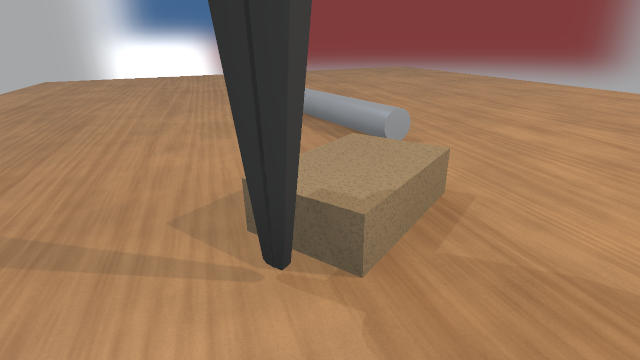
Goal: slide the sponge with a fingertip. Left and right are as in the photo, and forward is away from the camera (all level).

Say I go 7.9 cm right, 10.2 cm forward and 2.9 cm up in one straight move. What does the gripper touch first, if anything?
The sponge
